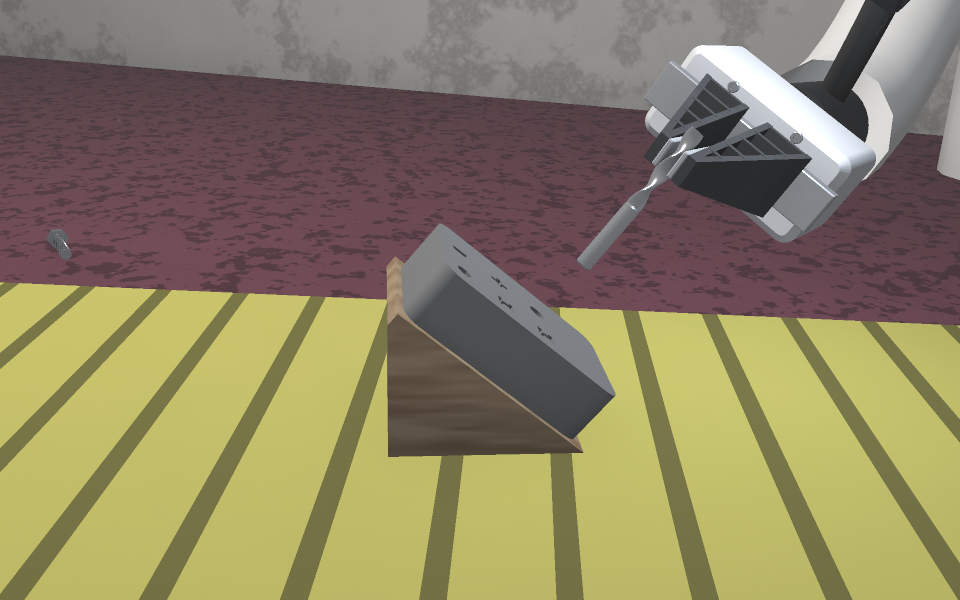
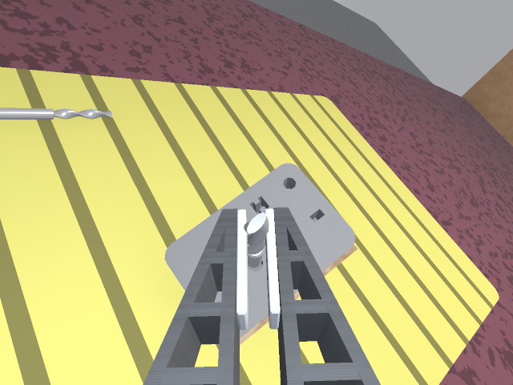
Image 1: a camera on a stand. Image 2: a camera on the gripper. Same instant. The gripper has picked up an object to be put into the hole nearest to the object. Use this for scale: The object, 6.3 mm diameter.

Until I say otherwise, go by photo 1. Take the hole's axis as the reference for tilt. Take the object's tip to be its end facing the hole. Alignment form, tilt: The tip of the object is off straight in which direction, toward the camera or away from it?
The tip is off straight by 2° toward the camera.
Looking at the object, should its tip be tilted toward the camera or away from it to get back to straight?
away
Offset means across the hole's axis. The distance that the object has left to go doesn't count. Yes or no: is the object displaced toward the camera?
No
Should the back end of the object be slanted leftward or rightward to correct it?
It should be slanted rightward.
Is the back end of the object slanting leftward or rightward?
It slants leftward.
